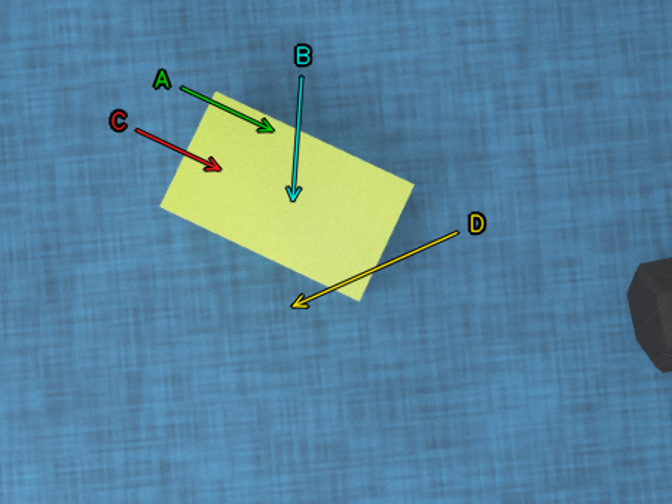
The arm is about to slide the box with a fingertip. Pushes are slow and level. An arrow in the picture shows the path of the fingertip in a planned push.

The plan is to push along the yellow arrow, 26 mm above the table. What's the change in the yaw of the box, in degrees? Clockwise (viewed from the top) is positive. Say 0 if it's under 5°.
31

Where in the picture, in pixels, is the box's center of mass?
[290, 199]

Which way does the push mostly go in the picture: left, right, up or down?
left

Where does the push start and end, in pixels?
From [457, 232] to [293, 305]
